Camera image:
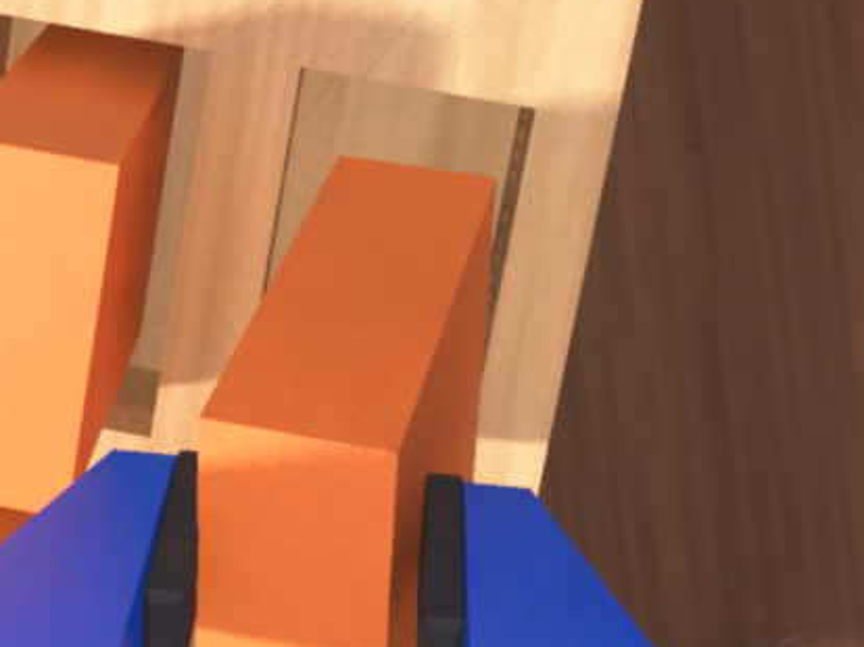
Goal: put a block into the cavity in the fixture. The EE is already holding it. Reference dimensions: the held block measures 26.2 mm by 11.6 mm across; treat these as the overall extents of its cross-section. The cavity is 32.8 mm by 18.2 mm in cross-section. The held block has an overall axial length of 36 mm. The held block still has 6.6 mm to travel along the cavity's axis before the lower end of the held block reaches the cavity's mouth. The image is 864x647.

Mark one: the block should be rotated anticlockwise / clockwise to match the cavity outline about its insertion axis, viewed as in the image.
clockwise
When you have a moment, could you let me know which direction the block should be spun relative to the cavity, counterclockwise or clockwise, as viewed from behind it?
Clockwise
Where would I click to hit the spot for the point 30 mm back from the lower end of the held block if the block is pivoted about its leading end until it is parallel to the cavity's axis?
(401,503)
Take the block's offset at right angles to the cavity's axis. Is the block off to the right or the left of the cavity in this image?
The right
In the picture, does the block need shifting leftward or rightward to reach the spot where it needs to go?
It needs shifting leftward.
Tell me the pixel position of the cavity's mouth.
(380,286)
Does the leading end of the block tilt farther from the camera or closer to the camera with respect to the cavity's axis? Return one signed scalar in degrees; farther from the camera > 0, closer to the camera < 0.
-10
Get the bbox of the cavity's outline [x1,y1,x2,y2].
[234, 66, 536, 497]
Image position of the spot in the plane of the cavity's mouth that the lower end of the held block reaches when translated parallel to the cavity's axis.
(409,291)
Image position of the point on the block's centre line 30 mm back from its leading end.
(312,565)
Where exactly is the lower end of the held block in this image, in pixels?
(407,322)
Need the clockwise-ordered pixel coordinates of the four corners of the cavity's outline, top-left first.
(300,66), (536,108), (457,497), (234,454)
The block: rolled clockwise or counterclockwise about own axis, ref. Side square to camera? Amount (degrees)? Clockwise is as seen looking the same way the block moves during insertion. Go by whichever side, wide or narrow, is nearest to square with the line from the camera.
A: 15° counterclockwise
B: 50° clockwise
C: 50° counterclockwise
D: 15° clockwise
A
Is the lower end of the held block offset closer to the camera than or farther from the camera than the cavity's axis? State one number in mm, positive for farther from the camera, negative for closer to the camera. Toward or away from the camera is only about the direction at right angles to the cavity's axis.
0
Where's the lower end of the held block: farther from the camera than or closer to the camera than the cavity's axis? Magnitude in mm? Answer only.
0 mm
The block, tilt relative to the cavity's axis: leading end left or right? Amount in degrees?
Right, 10°
